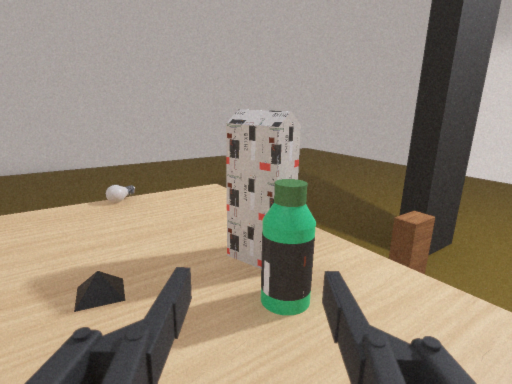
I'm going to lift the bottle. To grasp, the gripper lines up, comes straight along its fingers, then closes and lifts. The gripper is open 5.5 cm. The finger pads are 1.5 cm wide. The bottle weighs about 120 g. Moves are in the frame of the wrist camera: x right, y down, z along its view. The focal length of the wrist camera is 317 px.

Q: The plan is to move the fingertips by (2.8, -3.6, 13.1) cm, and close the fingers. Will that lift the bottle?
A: No.

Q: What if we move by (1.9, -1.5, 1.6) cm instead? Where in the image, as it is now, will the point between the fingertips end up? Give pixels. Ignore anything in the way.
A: (297, 242)

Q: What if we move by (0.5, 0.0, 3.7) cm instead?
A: (265, 264)
